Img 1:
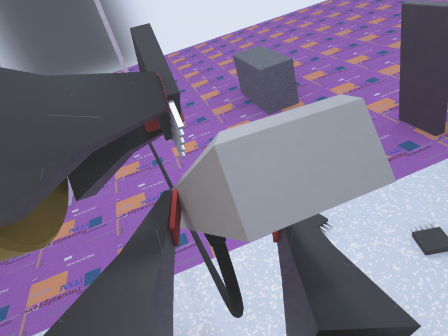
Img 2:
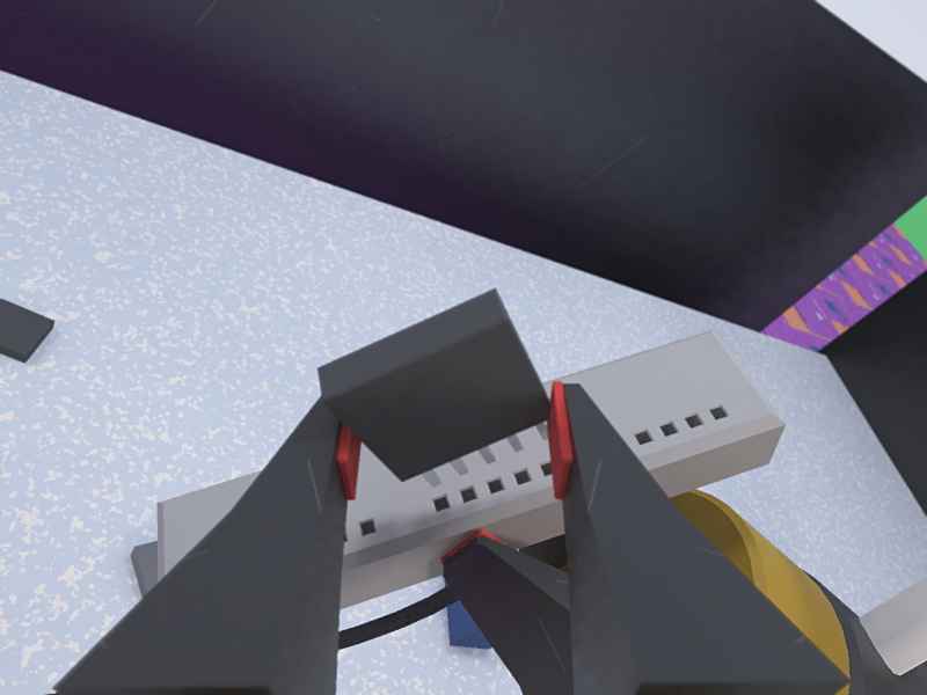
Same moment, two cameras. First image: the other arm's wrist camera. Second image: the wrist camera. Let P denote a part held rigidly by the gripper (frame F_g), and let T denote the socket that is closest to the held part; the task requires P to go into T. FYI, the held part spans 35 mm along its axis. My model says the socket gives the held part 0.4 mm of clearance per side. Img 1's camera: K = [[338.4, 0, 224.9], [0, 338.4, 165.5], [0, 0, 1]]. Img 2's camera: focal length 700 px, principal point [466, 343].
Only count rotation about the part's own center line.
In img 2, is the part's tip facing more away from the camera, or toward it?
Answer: Away

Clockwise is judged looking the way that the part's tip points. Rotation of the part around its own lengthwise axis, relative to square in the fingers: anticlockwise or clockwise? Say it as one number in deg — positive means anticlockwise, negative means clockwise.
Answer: 15
